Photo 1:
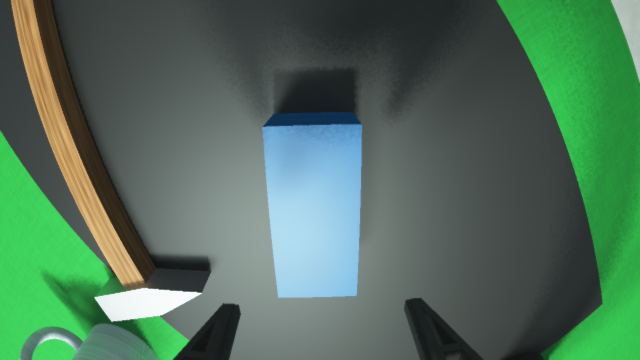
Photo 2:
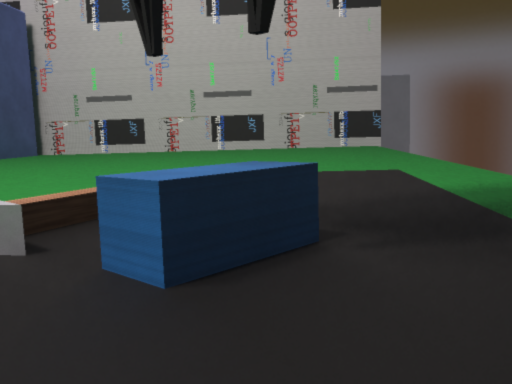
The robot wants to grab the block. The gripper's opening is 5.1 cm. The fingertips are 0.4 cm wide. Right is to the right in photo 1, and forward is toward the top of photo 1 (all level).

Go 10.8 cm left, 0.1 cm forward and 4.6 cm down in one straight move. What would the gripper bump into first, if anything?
Nothing
